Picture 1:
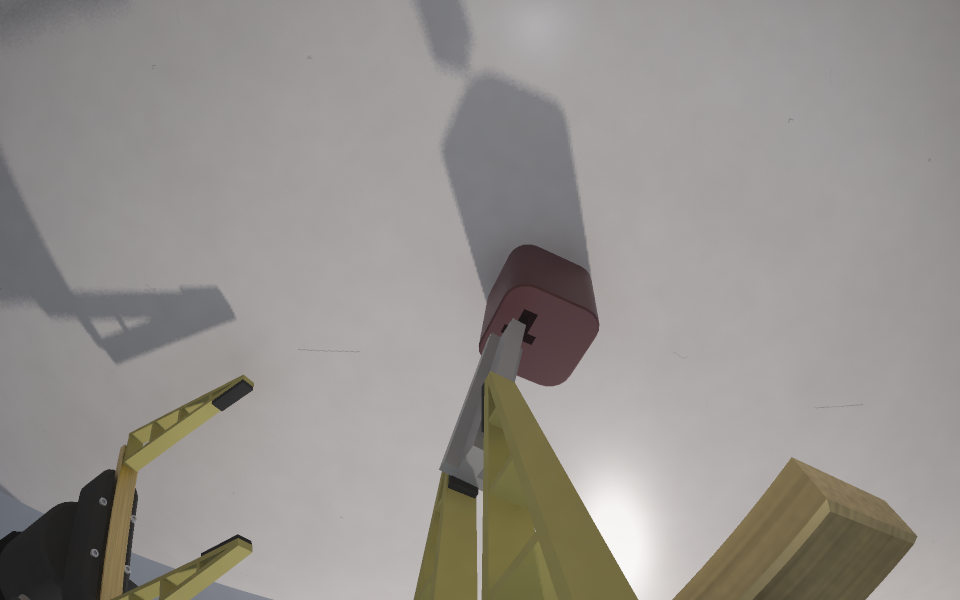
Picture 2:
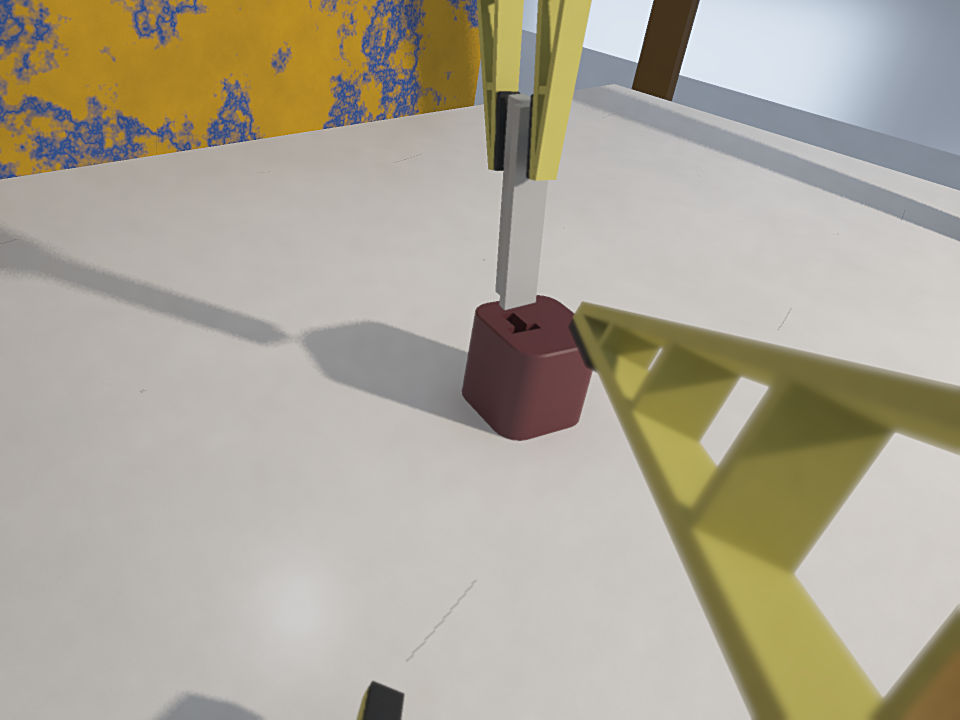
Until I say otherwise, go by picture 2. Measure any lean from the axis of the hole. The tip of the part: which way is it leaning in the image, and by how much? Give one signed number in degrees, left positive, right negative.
-6°

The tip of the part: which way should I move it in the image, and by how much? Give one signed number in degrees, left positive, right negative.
6°

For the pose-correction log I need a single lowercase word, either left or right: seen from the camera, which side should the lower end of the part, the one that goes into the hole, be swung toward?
left

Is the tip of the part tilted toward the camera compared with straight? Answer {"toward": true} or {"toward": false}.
{"toward": false}

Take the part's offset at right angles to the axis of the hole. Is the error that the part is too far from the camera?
No

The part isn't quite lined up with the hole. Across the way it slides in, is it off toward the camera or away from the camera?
toward

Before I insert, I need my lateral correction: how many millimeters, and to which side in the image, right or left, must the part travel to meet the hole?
4 mm, right
